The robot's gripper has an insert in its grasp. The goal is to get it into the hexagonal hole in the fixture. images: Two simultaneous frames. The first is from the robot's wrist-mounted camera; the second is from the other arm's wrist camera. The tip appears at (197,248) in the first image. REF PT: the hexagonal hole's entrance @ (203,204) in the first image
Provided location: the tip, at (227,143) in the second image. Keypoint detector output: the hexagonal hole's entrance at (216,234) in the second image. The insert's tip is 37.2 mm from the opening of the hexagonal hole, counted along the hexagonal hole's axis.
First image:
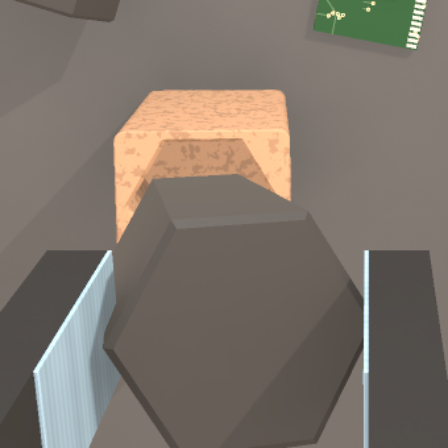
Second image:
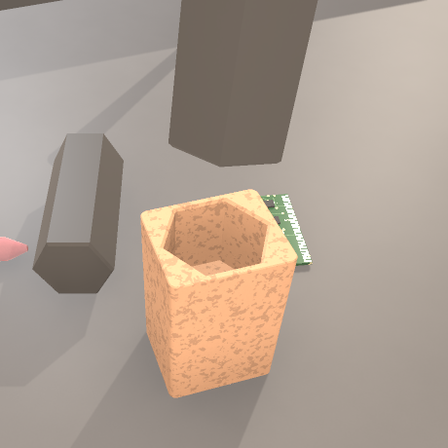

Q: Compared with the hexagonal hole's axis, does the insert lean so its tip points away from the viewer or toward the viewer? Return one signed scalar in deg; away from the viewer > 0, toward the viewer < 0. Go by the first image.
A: 12

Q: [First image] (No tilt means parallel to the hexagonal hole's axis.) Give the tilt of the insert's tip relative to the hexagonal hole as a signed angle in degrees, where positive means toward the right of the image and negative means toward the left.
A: -6°

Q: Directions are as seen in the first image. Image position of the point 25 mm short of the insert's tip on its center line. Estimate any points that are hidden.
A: (207,265)

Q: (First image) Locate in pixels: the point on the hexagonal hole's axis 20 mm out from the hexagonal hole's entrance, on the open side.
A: (198,226)

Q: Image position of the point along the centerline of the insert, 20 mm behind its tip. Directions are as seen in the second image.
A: (238,76)

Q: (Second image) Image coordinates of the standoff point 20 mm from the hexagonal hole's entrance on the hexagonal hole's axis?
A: (220,189)

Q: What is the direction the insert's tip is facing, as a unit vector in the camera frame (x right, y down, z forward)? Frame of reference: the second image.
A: [-0.08, 0.75, 0.66]

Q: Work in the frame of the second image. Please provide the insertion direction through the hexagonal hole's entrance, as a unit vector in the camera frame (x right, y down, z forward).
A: [0.02, 0.59, 0.80]

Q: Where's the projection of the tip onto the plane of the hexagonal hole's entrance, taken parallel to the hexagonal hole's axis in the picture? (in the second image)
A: (219,233)

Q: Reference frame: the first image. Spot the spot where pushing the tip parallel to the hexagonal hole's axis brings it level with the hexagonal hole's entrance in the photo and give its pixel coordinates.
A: (208,204)

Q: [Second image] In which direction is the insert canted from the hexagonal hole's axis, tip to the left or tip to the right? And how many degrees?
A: 4° left

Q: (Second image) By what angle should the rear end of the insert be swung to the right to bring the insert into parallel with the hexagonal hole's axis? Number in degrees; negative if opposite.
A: -4

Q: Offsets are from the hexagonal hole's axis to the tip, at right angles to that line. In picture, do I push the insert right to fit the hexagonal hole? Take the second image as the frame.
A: No

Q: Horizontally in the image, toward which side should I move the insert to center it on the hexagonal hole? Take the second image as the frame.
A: The left.
